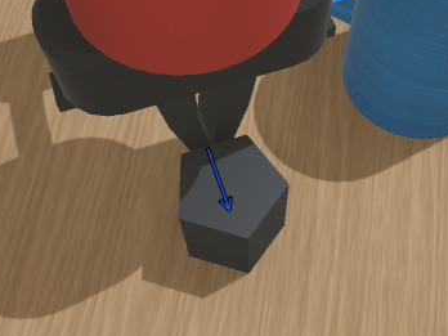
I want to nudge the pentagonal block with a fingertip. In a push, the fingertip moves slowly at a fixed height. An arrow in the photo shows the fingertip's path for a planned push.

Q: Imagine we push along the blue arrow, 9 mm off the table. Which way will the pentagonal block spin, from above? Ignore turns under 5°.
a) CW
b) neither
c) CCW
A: b

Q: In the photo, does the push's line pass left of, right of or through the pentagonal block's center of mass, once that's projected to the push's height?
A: Through it

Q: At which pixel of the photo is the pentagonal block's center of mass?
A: (230, 207)

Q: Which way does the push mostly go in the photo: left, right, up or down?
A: down
